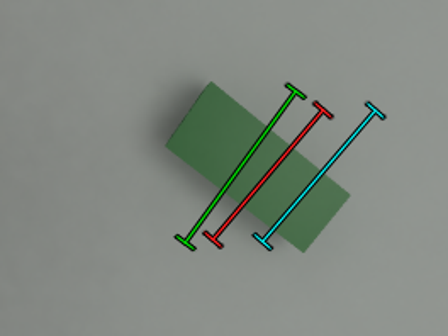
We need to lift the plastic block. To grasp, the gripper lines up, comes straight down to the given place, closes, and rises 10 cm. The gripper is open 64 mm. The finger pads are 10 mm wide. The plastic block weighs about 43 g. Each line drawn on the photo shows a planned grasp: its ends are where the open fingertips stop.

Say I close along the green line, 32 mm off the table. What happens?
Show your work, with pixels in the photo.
Open fingertips: [185, 242] and [295, 91]
Way in: clear.
Between the pads: nothing. They close 5 mm short of it.
Answer: The fingers miss it, and close on air.
